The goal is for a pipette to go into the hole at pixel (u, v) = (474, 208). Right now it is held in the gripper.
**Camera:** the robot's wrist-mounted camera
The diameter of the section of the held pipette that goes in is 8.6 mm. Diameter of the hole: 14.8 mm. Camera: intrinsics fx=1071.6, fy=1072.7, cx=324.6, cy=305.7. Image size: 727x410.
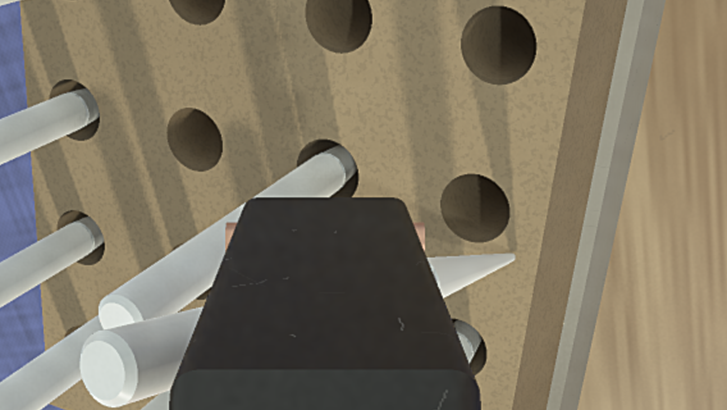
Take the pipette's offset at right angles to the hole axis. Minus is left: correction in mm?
-8.8 mm

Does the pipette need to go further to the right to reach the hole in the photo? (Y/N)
N

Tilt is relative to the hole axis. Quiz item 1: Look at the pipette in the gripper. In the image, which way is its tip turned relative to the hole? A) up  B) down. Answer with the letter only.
B

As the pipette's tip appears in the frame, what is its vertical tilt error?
Tip tilted down

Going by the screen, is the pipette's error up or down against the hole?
The error is down on the screen.

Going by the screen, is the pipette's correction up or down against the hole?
The correction is up on the screen.

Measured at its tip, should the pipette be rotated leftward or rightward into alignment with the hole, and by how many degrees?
Leftward, 7°

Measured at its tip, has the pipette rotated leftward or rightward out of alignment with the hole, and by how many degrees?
Rightward, 7°

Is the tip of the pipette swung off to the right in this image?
Yes.
